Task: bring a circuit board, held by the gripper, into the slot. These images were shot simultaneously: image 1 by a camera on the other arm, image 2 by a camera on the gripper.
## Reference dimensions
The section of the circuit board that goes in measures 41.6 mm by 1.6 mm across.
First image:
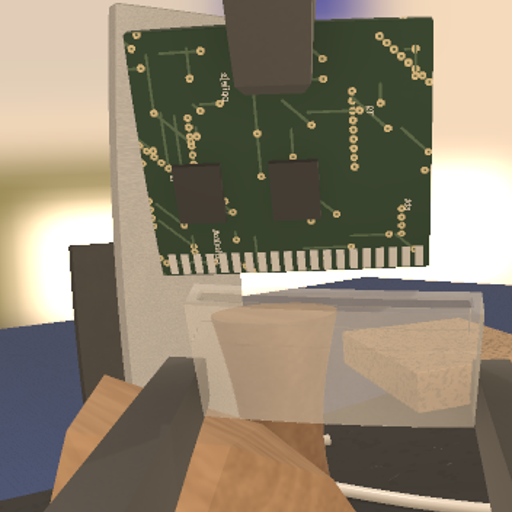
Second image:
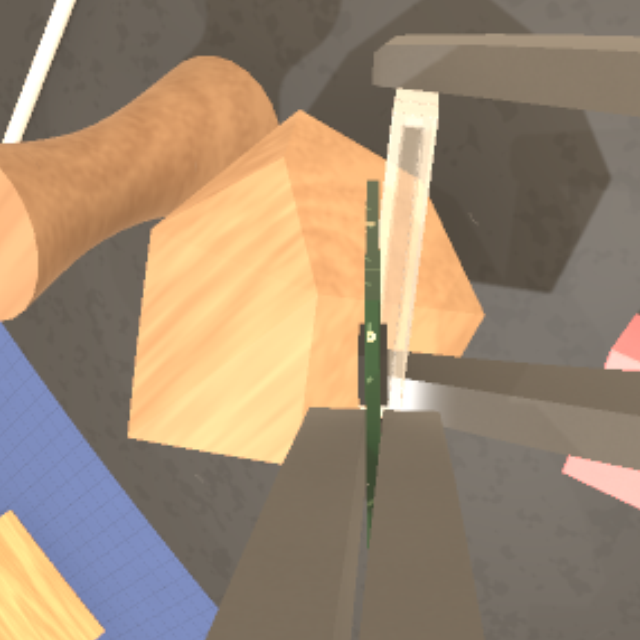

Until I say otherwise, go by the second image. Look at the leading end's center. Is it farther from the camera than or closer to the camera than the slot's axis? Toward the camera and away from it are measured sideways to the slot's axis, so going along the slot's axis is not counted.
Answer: farther

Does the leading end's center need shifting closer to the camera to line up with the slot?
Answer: yes

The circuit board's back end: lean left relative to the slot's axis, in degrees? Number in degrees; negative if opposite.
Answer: -3

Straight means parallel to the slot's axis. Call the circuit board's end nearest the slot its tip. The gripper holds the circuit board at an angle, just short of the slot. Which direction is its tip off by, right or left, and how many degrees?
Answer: Left, 3 degrees

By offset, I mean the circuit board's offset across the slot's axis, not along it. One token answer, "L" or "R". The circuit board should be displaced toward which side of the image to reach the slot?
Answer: R

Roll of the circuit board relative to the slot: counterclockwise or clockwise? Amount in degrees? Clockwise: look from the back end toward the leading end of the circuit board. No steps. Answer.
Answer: counterclockwise, 6°

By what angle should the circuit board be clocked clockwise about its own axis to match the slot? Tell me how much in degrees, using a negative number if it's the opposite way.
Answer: 6

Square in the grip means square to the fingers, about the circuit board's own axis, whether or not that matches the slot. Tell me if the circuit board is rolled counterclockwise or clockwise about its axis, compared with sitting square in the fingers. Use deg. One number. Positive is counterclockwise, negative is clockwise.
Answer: 0

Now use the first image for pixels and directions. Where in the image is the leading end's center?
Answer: [294, 269]

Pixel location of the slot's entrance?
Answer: [332, 299]

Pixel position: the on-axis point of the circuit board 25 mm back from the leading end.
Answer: [282, 120]

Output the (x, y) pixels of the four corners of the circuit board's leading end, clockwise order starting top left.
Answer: [166, 270], [426, 261], [428, 267], [164, 276]

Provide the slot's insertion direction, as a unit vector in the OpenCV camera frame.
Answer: [0.00, 0.91, 0.41]

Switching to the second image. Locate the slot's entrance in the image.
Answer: [395, 274]

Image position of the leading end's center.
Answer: [372, 323]

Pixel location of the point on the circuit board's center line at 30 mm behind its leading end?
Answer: [373, 434]

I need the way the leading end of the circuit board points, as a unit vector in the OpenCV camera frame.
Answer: [-0.08, -0.27, 0.96]

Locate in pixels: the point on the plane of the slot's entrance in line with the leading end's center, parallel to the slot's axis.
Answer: [374, 312]

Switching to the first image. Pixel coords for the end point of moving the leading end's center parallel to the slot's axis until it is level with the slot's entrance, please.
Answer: [296, 290]

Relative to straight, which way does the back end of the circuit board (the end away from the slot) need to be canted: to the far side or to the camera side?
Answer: Far side
